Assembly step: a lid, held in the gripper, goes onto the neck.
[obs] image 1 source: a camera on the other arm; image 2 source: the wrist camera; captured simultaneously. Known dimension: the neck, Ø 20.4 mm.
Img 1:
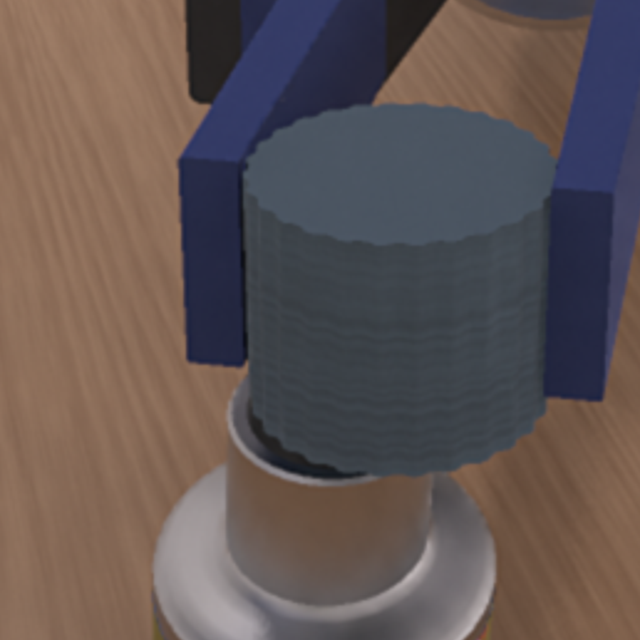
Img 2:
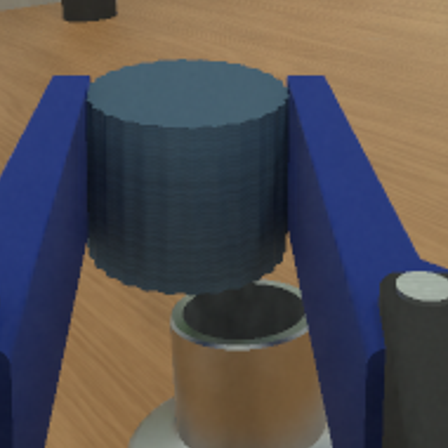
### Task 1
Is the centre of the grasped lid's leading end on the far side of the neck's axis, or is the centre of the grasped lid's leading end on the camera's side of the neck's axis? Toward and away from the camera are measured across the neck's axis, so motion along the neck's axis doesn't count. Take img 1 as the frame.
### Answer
camera's side
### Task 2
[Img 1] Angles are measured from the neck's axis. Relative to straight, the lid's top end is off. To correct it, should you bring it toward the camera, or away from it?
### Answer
toward
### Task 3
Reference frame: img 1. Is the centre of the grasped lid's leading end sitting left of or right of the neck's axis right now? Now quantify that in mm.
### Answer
right, 6 mm
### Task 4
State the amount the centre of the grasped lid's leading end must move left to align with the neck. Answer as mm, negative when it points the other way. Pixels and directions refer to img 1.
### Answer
6
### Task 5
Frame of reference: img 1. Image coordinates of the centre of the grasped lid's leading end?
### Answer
(401, 384)
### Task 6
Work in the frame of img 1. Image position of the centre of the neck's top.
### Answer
(333, 408)
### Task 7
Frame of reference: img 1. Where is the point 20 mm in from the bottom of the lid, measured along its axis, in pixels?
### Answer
(402, 190)
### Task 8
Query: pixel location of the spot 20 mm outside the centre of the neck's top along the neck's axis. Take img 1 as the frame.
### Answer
(340, 238)
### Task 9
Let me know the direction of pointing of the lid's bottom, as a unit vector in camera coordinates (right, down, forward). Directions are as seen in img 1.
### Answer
[-0.03, 0.94, 0.34]
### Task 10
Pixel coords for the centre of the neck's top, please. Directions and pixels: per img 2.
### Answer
(243, 309)
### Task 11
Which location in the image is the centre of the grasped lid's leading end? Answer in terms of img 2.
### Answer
(187, 242)
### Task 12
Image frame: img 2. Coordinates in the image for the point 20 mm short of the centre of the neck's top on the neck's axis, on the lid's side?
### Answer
(234, 165)
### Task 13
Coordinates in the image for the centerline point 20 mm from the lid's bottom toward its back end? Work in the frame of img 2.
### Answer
(187, 105)
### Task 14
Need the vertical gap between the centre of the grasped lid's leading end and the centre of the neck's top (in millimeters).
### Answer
8 mm
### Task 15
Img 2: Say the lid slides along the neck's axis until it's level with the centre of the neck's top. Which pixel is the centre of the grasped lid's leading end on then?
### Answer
(191, 298)
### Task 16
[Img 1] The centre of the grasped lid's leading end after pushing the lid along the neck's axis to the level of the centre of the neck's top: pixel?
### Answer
(397, 451)
